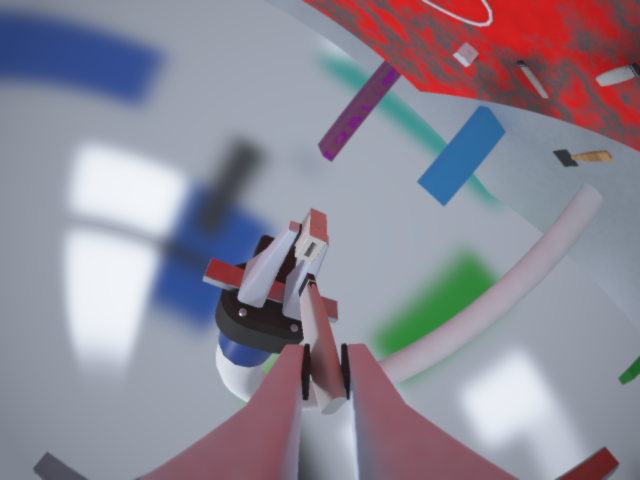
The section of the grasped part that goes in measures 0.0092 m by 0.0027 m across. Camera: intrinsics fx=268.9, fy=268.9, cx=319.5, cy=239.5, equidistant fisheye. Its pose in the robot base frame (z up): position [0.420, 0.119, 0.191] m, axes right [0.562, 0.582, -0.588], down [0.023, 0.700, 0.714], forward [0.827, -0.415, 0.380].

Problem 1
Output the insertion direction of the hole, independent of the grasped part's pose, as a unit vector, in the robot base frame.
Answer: [0.63, -0.76, -0.15]
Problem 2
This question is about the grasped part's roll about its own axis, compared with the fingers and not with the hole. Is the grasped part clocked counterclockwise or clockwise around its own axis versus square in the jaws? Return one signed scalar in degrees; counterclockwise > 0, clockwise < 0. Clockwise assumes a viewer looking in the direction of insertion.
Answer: -26
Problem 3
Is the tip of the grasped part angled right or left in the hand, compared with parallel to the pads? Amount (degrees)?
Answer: left, 10°
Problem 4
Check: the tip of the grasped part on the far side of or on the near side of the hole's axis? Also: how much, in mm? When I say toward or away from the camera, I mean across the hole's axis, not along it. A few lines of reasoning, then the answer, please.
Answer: Tip at (305, 282), hole at (310, 249)
Gap along the axis ≈ 29.1 mm
Pushed straight in, it lands at (308, 235)
Its miss has a component of 14.0 px to the near side
Scale that way ≈ 1.63 px/mm
Offset = 14.0 / 1.63 = 8.6 mm
Answer: near side, 8.6 mm
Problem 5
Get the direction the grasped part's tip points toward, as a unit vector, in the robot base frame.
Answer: [0.62, -0.78, 0.11]
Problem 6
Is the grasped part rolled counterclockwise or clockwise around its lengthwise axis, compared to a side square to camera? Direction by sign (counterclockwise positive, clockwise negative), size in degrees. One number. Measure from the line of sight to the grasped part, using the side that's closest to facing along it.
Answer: -32
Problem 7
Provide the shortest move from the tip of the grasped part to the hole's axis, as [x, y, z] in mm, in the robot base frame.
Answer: [5.0, 2.8, 6.5]
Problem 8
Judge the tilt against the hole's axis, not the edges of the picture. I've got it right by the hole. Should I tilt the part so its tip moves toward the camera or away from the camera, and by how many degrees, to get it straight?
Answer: Tip toward the camera, 12°
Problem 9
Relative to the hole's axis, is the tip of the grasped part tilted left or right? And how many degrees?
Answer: left, 9°
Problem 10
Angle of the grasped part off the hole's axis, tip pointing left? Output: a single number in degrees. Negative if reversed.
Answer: 9
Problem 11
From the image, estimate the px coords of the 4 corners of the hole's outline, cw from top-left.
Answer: (312, 242), (318, 244), (308, 257), (303, 255)
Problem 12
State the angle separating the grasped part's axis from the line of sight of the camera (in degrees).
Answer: 37°
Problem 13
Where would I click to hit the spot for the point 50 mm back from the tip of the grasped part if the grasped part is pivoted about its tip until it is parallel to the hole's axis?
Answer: (299, 413)
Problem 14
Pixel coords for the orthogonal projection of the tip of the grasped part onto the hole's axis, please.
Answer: (308, 296)
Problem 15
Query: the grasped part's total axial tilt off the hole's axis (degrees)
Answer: 15°
